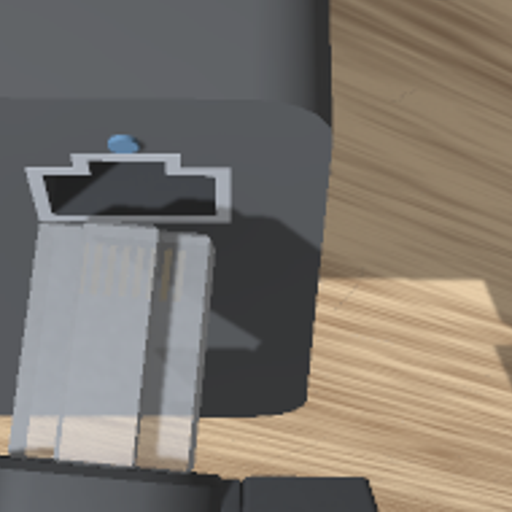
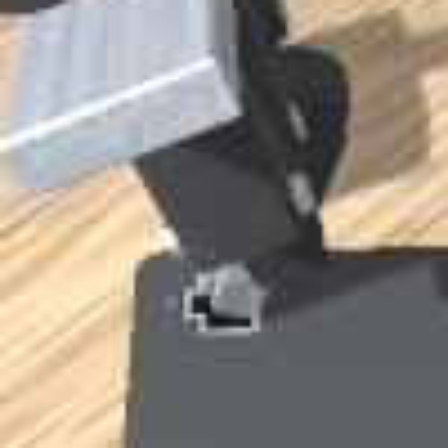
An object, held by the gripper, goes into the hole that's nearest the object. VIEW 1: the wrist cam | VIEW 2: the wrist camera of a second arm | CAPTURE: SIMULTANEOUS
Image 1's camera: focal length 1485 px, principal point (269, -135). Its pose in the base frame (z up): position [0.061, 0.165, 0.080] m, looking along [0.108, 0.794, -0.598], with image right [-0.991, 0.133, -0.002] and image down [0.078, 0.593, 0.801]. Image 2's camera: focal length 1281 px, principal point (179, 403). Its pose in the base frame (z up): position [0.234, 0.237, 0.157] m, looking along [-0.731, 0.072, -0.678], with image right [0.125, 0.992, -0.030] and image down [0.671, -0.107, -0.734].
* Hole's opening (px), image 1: (131, 195)
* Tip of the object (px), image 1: (130, 233)
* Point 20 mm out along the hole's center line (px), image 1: (113, 496)
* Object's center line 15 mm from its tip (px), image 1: (103, 465)
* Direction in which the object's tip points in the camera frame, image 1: [0.09, -0.93, 0.36]
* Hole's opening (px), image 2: (228, 303)
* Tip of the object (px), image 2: (233, 290)
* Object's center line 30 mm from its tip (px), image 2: (293, 127)
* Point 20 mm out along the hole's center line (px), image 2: (228, 190)
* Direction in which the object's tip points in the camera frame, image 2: [-0.24, 0.65, 0.72]
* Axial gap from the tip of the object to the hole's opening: 2.5 mm
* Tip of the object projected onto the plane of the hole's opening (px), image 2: (233, 303)
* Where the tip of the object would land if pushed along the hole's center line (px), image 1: (132, 199)

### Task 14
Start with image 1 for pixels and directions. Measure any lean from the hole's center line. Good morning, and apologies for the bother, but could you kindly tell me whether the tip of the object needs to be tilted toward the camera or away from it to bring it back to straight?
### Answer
Away

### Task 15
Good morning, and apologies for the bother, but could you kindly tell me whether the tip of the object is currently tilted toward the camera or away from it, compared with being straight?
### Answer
Toward

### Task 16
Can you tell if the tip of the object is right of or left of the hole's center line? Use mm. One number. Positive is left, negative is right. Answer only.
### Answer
-0.1

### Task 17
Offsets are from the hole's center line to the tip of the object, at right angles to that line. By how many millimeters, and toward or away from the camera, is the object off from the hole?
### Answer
0.7 mm away from the camera.

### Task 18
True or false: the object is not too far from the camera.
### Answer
False

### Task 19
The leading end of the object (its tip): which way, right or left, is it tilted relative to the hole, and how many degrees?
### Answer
Right, 3.2°

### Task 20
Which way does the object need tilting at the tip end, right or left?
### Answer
Left

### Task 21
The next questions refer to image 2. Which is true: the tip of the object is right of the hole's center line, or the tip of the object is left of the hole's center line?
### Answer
Right

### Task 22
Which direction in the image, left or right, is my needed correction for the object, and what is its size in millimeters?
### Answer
Left, 0.7 mm
